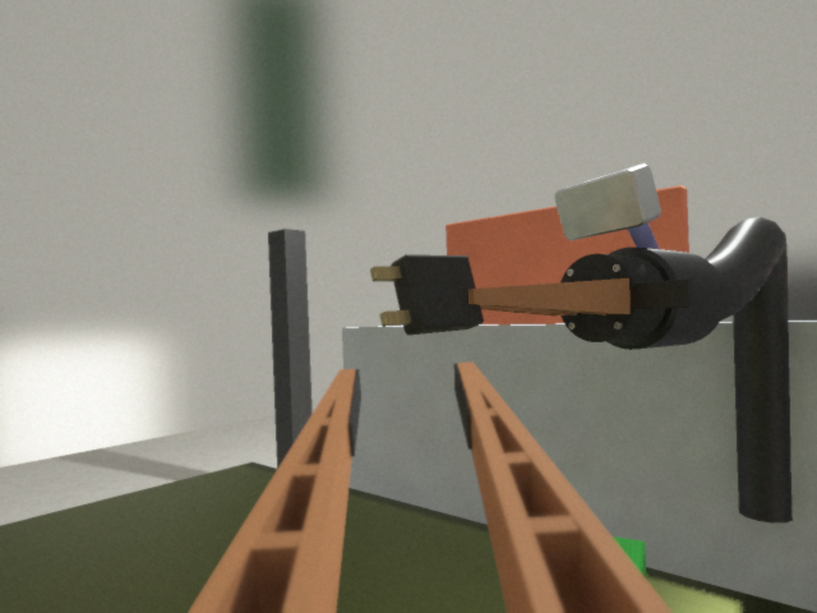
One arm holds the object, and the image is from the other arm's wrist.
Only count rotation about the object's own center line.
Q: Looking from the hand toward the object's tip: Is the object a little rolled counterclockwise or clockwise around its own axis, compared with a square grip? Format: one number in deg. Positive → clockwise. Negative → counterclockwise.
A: 15.1

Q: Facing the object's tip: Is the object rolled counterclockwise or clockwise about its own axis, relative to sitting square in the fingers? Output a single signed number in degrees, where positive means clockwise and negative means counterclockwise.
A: -15.1
